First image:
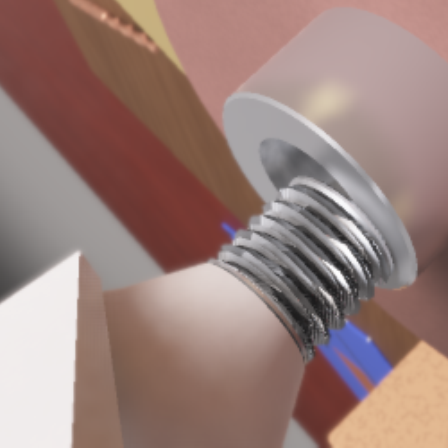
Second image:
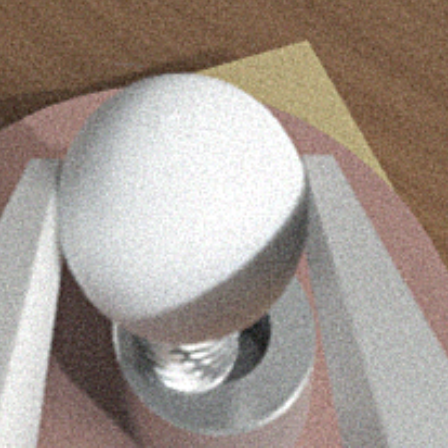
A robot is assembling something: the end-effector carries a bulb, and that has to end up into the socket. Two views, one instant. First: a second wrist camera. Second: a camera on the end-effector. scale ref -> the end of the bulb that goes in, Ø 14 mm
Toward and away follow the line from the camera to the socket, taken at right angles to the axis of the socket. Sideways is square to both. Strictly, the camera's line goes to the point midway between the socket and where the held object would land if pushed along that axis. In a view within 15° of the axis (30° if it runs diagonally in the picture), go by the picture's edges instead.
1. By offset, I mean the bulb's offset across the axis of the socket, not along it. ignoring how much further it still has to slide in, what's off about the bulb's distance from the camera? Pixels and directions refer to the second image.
it's too close
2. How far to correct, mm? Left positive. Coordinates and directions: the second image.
-3.8 mm
